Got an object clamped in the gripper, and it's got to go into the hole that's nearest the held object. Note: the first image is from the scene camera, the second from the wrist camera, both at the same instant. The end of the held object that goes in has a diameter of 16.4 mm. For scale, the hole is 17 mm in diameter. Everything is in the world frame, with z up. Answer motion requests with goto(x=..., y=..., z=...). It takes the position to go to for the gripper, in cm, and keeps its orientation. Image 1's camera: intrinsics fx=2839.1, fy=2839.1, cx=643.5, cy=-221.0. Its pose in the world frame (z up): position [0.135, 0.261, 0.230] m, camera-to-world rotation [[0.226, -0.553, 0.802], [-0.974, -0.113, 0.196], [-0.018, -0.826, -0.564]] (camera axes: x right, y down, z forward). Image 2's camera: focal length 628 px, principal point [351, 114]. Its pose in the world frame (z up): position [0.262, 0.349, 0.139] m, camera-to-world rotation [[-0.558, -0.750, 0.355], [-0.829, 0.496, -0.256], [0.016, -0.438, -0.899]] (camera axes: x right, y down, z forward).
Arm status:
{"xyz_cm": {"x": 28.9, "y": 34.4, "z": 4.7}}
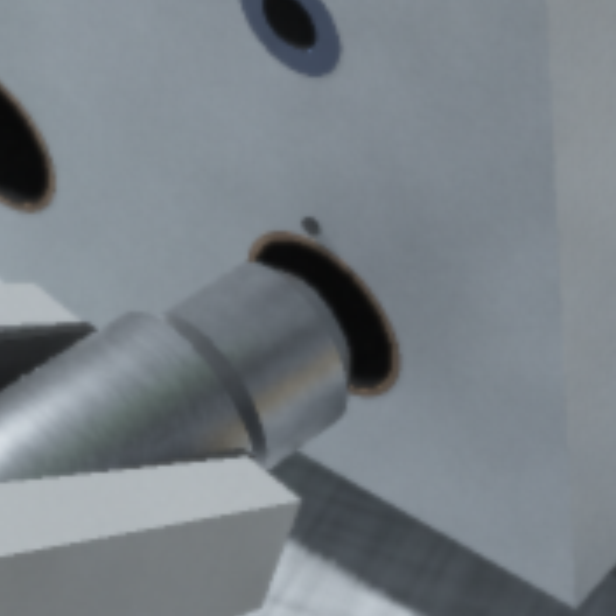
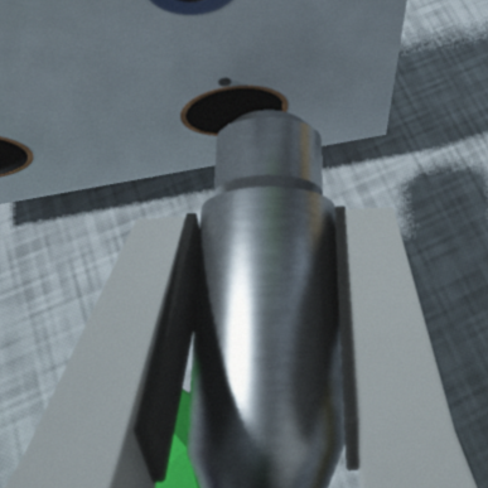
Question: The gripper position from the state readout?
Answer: {"x": 28.9, "y": 34.4, "z": 4.7}

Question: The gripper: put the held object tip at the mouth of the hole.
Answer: goto(x=29.8, y=34.6, z=3.9)
